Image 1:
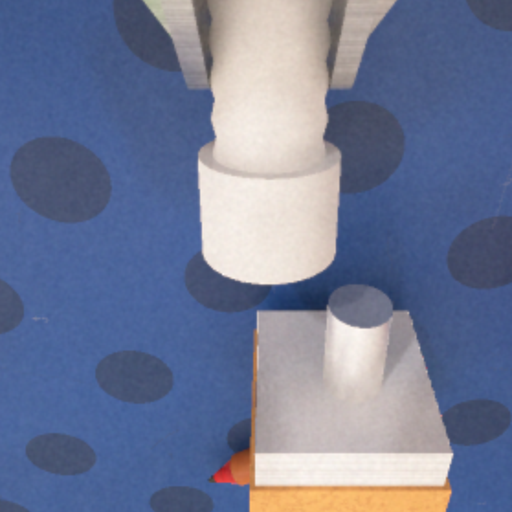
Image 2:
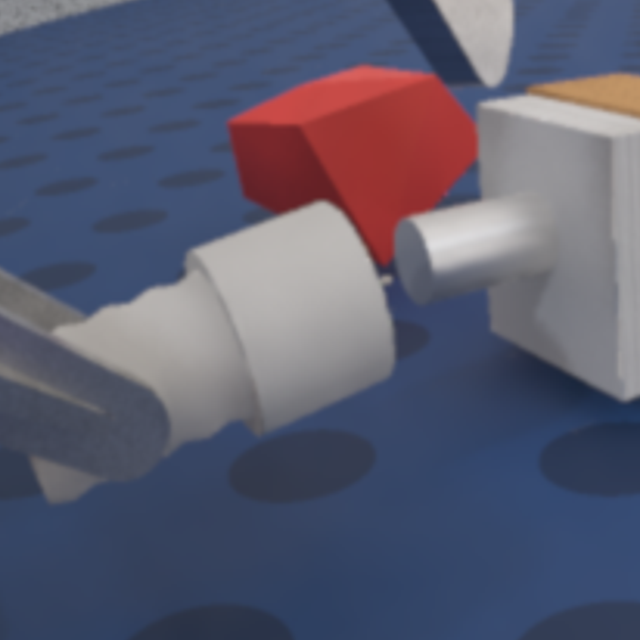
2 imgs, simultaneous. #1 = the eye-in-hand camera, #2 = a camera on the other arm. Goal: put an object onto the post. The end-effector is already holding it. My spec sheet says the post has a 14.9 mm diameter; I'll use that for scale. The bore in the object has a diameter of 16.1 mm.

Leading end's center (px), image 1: [269, 248]
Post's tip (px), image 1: [360, 305]
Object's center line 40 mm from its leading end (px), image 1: [269, 47]
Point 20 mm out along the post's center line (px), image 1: [368, 234]
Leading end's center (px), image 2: [351, 291]
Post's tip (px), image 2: [413, 262]
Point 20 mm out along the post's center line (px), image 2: [304, 289]
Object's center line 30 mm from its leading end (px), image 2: [162, 370]
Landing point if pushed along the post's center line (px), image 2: [471, 260]
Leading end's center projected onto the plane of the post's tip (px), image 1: [269, 321]
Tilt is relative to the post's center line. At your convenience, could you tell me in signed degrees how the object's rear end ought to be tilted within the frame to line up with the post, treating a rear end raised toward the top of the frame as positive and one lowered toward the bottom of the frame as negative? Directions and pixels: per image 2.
+7°
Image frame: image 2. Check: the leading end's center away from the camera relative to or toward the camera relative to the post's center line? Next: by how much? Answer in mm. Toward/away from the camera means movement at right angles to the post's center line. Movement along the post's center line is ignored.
Toward, 22 mm
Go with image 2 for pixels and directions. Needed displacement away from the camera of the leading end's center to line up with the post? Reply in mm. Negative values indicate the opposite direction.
22
